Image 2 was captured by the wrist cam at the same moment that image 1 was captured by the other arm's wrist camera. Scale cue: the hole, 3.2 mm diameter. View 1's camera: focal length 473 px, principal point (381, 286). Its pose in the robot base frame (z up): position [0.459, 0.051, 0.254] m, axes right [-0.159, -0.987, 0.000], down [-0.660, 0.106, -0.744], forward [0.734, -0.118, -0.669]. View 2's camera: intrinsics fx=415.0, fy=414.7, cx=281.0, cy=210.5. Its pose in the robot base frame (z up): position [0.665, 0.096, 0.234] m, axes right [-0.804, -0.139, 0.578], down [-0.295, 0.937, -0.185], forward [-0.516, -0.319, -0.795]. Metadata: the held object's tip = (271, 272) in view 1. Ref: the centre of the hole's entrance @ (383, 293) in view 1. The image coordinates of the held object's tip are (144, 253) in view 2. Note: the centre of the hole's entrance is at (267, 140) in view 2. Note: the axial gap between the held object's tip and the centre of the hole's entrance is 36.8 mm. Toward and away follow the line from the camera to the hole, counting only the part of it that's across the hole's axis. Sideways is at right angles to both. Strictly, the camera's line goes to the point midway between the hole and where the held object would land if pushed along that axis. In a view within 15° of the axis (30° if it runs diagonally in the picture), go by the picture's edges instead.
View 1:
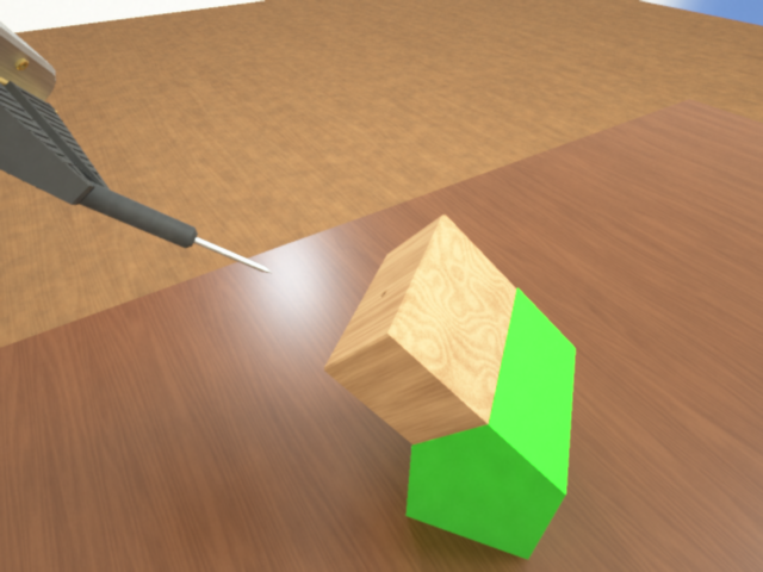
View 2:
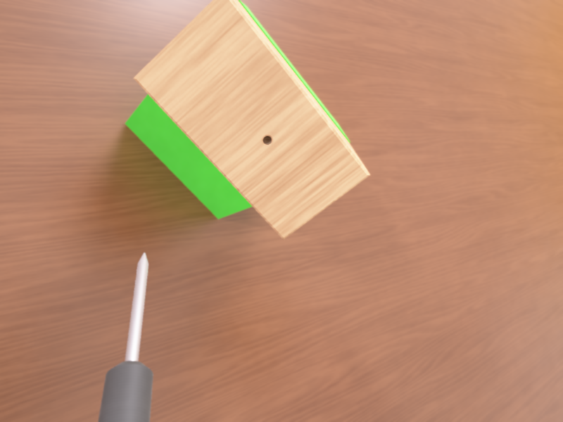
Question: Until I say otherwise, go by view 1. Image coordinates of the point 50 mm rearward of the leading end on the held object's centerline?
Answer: (160, 225)
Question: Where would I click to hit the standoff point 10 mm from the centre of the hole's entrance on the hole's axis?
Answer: (366, 277)
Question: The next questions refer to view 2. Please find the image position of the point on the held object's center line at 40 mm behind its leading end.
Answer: (128, 385)
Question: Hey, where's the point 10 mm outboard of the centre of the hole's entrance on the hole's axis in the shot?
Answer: (266, 147)
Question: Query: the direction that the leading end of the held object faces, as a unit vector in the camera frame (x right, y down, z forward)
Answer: [-0.16, -0.64, 0.75]
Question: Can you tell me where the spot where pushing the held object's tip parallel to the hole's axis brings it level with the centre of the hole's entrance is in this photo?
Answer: (174, 205)
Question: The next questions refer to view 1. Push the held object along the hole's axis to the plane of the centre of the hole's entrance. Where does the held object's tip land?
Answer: (330, 324)
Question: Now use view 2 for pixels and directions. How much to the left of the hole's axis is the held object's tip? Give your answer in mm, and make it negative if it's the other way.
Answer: 21.0
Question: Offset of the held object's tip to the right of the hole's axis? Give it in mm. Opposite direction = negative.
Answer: -21.0
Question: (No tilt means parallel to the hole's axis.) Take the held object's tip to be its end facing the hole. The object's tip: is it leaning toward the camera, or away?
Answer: toward
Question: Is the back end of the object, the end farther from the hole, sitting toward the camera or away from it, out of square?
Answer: Away from it
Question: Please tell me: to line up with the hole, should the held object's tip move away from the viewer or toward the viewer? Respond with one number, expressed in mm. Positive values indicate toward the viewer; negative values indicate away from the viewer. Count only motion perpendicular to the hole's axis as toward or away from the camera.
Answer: 37.0
